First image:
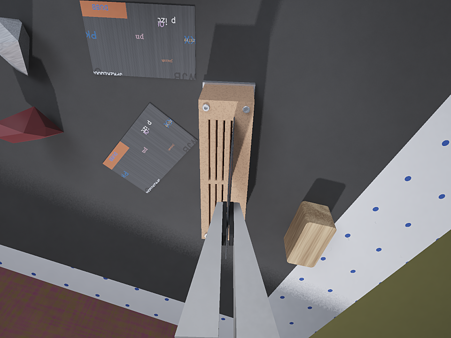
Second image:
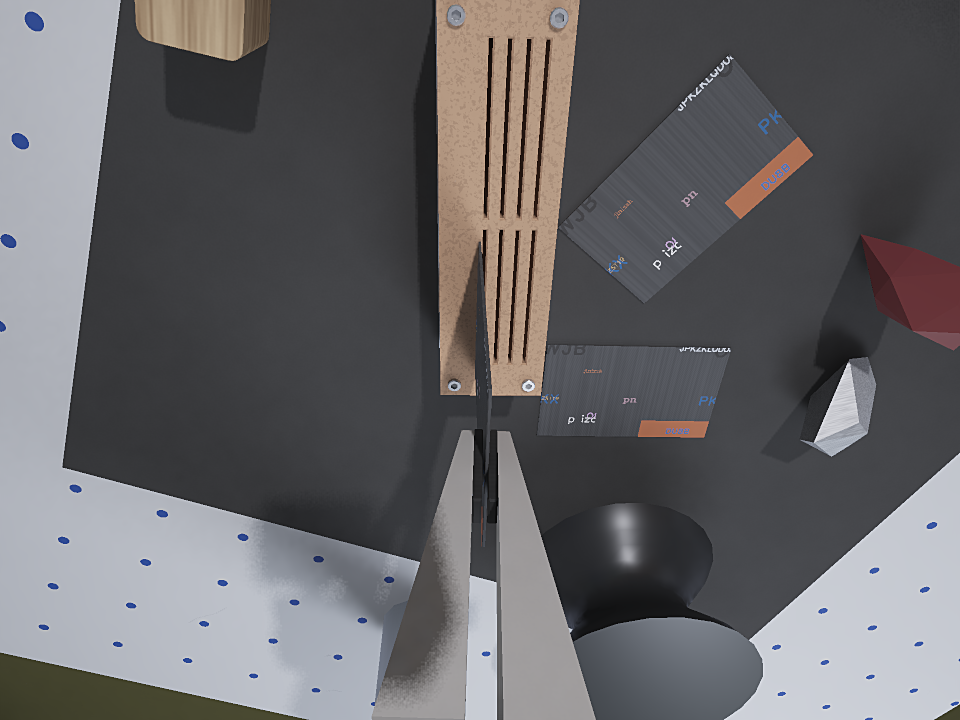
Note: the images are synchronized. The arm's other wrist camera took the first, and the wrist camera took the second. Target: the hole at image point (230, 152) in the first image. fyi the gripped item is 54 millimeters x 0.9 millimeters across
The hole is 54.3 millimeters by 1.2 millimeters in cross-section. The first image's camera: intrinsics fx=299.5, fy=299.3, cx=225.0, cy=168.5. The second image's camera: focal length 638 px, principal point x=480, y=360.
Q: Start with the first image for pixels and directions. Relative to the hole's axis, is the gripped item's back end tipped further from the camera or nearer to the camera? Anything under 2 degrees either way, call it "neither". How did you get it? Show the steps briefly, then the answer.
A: Tip at x=232, y=149
50 mm back along its center line: x=230, y=186
If it were straight, that would be at x=229, y=186
The difference has a component of 0.1 px further from the camera
At about 1.26 px/mm, that's 0.1 / 1.26 = 0.1 mm
Its back end leans asin(0.1 / 50) = 0° that way
So: neither
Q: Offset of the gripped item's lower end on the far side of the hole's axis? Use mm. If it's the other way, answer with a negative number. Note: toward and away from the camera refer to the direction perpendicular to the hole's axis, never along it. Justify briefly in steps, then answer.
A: The first image: tip at x=232, y=149, hole at x=230, y=152
The second image: tip at x=477, y=310, hole at x=482, y=301
Let g be the gap along the axis, d the offset away from the first image's camera, and s the offset to the right in the first image
s ≈ 1.5 mm
In the first image it looks -3.2 mm out along the axis: 0.49 g + 0.87 d - 0.01 s = -3.2
In the second image it looks 3.2 mm out along the axis: 0.48 g - 0.87 d - 0.11 s = 3.2
Solving: g = 0.2 mm, d = -3.8 mm
So: -3.8
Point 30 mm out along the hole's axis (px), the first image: x=228, y=173
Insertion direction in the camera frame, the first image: [0.06, -0.54, 0.84]
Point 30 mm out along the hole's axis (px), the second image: x=485, y=345
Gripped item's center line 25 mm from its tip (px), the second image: x=479, y=347
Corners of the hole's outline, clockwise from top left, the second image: x=482, y=233, x=486, y=233, x=482, y=361, x=479, y=361
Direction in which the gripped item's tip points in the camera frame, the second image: [-0.03, -0.55, 0.83]
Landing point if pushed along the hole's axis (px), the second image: x=477, y=310
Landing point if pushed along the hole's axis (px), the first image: x=232, y=148
